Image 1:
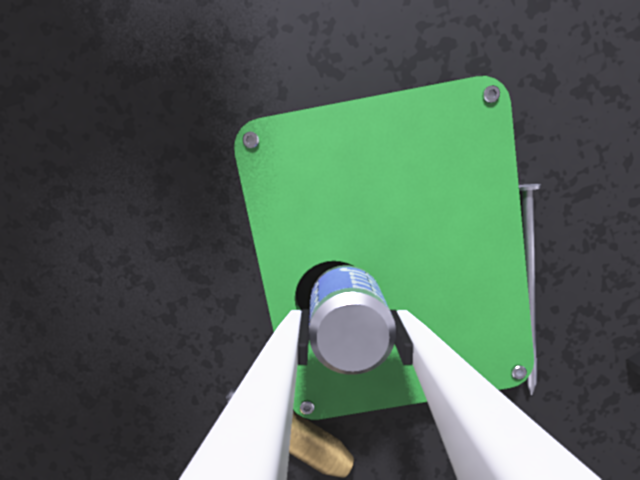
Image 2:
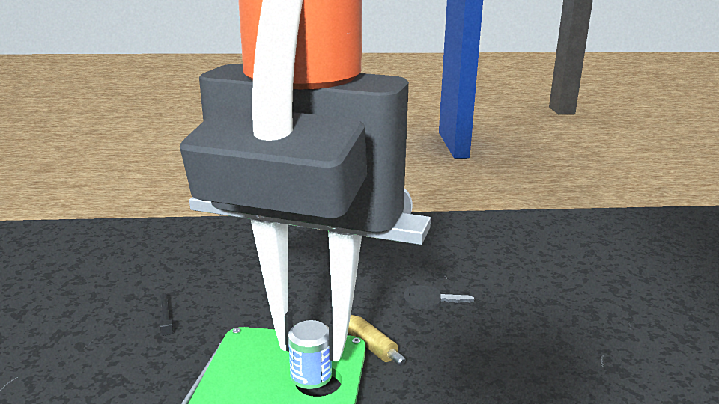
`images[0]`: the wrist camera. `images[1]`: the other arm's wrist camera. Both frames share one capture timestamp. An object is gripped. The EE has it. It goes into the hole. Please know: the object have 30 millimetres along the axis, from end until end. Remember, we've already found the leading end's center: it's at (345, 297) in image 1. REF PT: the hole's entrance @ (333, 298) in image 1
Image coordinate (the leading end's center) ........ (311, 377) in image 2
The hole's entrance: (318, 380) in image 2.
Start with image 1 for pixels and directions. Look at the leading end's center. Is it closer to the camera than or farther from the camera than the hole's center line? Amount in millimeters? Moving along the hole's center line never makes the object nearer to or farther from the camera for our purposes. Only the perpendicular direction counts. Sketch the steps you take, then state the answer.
Image 1: leading end at (345, 297), hole at (333, 298)
Image 2: leading end at (311, 377), hole at (318, 380)
Let g be the gap along the axis, d the offset away from image 1's camera, and s the offset to the right in image 1
s ≈ 3.7 mm
In image 1 it looks -0.1 mm out along the axis: 0.33 g + 0.94 d - 0.04 s = -0.1
In image 2 it looks 1.4 mm out along the axis: 0.77 g + 0.62 d + 0.15 s = 1.4
Solving: g = 1.5 mm, d = -0.5 mm
=> closer, 0.5 mm
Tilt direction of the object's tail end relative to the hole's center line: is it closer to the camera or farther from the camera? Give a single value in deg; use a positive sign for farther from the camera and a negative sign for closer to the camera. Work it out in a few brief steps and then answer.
If it were straight, the object would be seen about 19° from end-on
It's seen about 19° from end-on
Its tail end leans 19 - 19 = 0°
=> 0
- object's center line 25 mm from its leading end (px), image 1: (351, 330)
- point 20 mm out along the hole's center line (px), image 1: (336, 323)
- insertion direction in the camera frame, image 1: [0.00, -0.19, 0.98]
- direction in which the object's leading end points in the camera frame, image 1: [0.00, -0.19, 0.98]
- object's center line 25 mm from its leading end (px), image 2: (310, 337)
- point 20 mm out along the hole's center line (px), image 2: (317, 348)
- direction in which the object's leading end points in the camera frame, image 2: [-0.01, 0.91, 0.42]
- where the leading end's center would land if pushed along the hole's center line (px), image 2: (311, 380)
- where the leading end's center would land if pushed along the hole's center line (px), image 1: (345, 295)
